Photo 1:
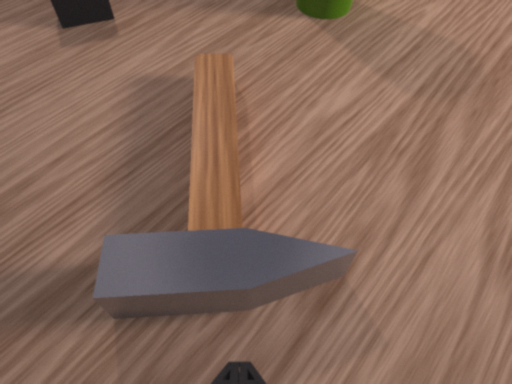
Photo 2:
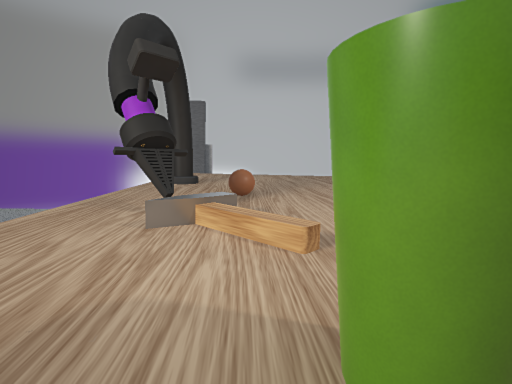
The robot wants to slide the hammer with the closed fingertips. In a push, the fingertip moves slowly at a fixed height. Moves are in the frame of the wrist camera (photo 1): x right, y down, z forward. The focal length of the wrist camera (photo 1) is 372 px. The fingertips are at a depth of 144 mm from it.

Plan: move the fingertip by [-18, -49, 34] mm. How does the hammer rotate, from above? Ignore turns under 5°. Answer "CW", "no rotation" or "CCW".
no rotation

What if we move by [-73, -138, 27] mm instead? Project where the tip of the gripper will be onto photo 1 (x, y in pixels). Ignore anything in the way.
[82, 47]

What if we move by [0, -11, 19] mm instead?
[241, 329]

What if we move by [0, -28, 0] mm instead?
[239, 303]
